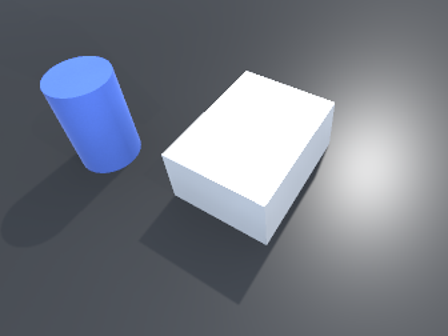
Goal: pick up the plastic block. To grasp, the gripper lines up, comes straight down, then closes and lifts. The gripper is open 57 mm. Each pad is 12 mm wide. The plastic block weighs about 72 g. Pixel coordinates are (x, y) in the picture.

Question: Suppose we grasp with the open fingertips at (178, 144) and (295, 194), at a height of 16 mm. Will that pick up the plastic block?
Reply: Yes.
